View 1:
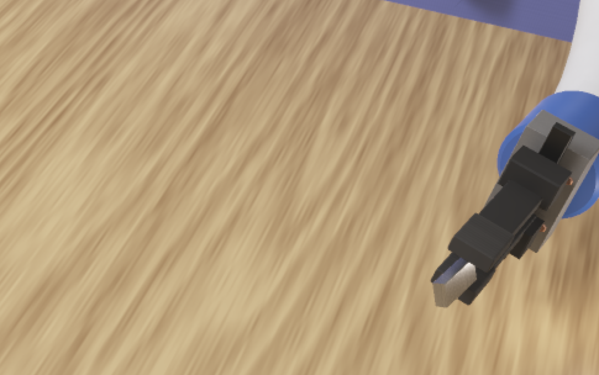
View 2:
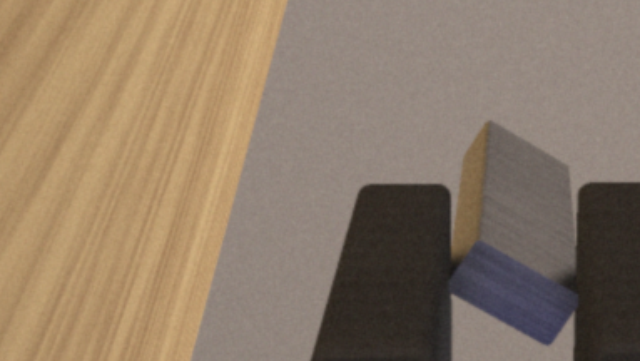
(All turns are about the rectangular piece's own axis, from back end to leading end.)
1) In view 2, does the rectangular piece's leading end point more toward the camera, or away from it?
Away
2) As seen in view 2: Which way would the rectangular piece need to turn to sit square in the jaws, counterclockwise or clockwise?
Counterclockwise
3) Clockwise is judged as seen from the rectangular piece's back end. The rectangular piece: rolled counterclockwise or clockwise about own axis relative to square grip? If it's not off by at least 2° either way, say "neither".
Clockwise
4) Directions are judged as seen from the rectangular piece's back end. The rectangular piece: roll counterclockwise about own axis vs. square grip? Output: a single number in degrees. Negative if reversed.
-32
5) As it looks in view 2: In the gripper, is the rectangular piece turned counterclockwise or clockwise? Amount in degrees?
Clockwise, 32°
